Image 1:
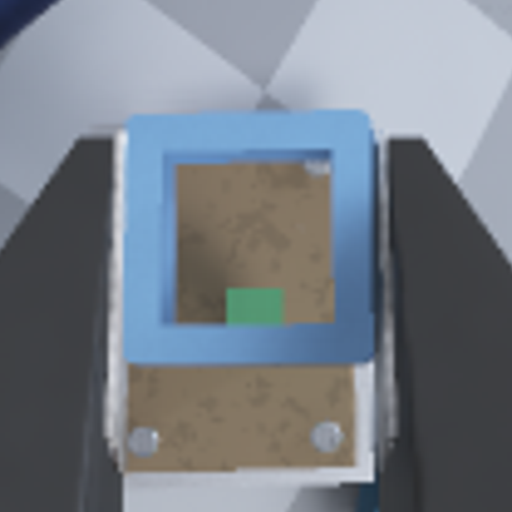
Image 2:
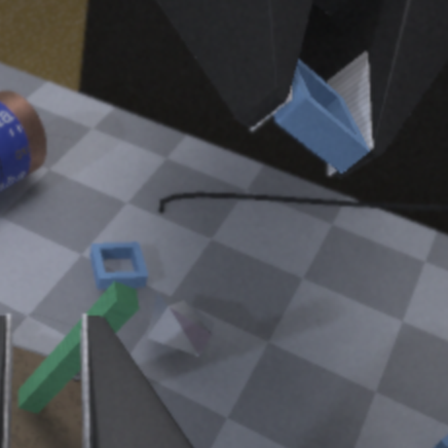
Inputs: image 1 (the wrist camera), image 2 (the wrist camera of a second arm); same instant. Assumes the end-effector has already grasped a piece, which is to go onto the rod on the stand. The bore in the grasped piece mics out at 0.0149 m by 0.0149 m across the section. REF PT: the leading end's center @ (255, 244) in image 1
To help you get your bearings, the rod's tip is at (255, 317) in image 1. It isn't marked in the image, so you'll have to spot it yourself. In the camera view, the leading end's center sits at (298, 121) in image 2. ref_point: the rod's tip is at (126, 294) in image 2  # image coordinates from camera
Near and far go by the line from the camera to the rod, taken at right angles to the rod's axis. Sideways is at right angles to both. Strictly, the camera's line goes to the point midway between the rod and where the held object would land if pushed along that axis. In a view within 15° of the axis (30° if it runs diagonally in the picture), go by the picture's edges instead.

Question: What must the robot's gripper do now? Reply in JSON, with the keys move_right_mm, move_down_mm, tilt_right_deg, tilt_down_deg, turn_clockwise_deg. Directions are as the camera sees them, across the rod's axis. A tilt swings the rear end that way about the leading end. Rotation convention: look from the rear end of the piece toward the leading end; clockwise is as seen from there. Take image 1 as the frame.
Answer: {"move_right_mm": 0.1, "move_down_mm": 3.1, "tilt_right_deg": 7, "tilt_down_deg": 0, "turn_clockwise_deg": -2}
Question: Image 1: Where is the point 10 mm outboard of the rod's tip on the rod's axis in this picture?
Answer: (255, 313)
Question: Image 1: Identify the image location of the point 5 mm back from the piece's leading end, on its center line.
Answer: (249, 239)
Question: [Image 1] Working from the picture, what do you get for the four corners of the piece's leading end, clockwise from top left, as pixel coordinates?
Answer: (139, 128), (373, 123), (376, 364), (137, 365)
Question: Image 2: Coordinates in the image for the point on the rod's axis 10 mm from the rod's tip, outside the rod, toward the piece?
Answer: (147, 272)
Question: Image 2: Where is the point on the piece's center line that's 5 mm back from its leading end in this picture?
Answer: (317, 103)
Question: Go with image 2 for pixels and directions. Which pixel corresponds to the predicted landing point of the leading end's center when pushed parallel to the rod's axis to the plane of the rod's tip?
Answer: (127, 302)
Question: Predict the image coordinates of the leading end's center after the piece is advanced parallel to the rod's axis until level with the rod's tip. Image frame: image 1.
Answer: (254, 293)
